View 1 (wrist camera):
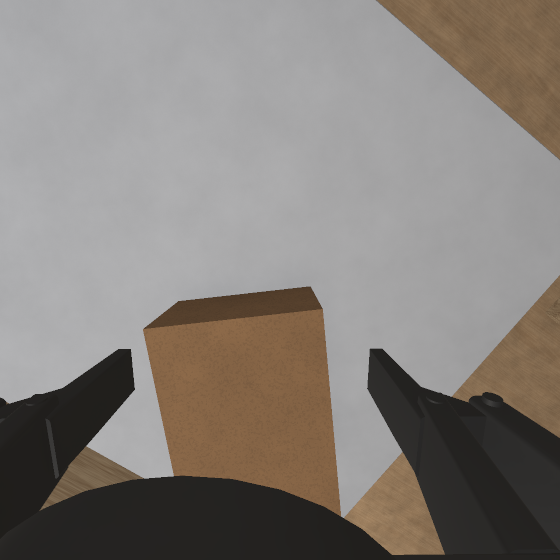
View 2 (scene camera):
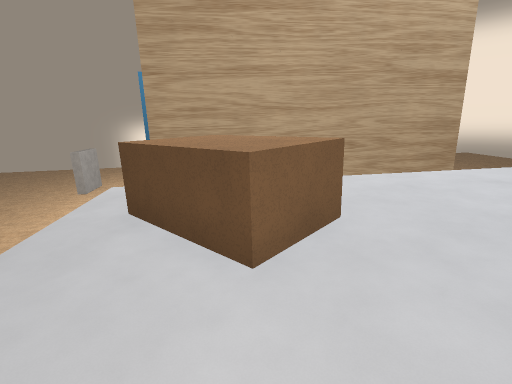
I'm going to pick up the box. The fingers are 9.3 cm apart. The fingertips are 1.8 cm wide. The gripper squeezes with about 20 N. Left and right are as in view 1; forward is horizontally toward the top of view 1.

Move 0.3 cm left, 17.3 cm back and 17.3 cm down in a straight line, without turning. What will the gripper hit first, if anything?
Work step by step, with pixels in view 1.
Path of the gripper's tip: (251, 369) to (264, 439)
Height above the table: 19.1 cm to 1.8 cm
After 15.4 cm, a finger hits the box at (324, 417).
Answer: The box
